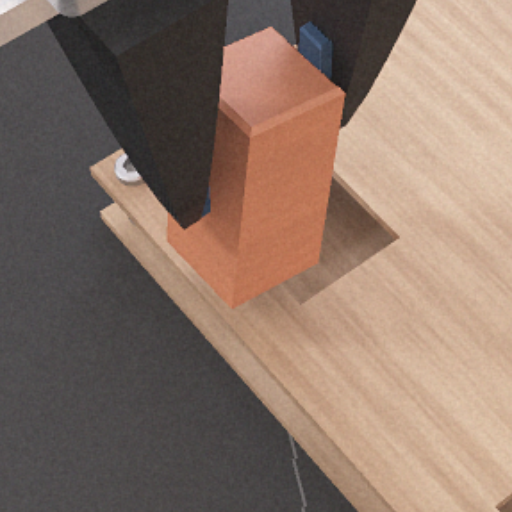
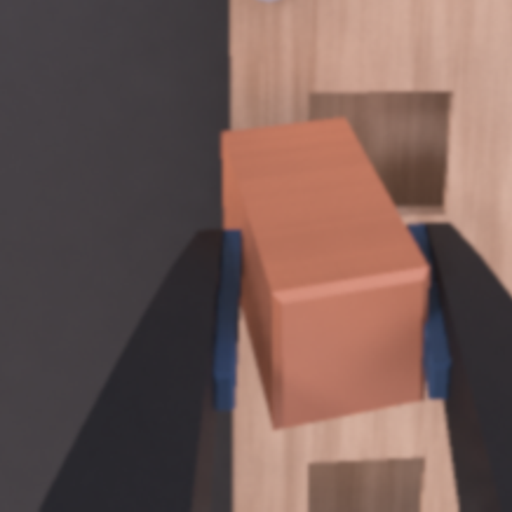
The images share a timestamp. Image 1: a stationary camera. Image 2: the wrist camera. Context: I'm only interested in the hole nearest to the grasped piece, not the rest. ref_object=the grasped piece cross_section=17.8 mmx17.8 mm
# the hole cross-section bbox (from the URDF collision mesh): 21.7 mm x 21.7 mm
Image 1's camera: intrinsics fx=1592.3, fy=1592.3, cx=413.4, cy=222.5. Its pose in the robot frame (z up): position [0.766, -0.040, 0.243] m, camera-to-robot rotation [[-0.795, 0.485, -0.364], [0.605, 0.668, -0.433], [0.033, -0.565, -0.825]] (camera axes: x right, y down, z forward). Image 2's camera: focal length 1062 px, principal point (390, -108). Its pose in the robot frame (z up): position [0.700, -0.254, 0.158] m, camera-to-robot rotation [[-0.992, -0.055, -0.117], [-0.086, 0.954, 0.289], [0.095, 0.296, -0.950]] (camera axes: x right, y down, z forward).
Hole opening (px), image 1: (311, 229)
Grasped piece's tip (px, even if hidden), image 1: (242, 255)
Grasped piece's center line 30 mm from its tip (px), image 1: (256, 123)
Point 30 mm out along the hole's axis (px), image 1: (307, 121)
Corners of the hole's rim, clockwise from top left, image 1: (223, 221), (322, 158), (400, 237), (300, 305)
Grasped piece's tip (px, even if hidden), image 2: (283, 177)
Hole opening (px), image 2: (378, 155)
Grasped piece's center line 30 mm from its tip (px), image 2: (332, 300)
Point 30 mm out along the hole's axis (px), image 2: (399, 282)
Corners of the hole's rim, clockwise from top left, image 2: (308, 92), (453, 90), (445, 214), (306, 218)
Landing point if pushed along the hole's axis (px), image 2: (283, 156)
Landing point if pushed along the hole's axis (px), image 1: (243, 273)

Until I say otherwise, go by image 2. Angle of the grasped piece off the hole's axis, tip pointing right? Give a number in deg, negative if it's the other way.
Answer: -11

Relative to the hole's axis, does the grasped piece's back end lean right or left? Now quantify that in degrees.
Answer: Right, 11 deg

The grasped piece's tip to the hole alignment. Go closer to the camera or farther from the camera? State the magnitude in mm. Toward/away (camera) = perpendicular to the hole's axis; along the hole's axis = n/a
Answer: Farther, 1.3 mm

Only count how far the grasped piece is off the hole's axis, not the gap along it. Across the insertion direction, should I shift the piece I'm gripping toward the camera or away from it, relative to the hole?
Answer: I should shift it away from the camera.

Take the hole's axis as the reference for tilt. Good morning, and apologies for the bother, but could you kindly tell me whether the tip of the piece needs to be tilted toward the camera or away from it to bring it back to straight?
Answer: Toward

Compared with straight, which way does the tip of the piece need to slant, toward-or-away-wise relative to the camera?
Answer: Toward the camera

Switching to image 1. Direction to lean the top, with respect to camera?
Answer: Toward the camera.

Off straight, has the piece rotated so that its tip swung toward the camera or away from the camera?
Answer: Toward the camera
